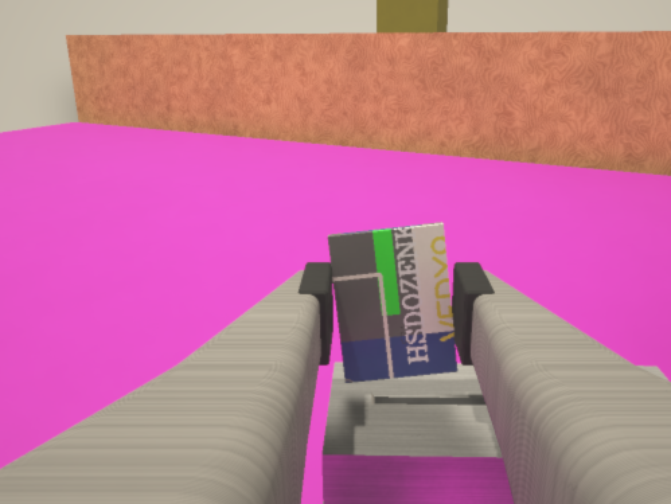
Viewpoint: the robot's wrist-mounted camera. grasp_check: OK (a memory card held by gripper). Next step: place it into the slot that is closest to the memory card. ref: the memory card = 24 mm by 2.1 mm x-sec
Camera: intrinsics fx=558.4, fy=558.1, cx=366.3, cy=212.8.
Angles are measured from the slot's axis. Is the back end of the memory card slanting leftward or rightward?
It slants leftward.

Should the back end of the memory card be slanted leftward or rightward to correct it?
It should be slanted rightward.

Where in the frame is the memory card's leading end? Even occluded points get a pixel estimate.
(401, 375)

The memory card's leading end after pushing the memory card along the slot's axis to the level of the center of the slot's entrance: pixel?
(400, 390)

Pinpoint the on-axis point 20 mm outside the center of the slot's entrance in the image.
(436, 313)

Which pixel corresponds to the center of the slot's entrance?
(432, 399)

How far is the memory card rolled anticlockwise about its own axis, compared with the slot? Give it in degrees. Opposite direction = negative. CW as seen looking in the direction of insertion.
1

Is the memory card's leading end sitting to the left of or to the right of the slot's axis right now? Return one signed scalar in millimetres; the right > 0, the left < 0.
-7

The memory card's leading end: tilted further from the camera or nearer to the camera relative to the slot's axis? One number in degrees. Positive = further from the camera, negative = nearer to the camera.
-10

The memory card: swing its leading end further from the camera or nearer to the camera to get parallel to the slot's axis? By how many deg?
Further, 10 degrees

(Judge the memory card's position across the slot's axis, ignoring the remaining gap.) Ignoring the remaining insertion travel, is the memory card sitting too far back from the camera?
Yes.

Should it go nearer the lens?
Yes

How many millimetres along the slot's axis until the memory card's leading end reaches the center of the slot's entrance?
4 mm

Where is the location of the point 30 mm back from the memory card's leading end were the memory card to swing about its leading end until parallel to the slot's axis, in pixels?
(403, 244)
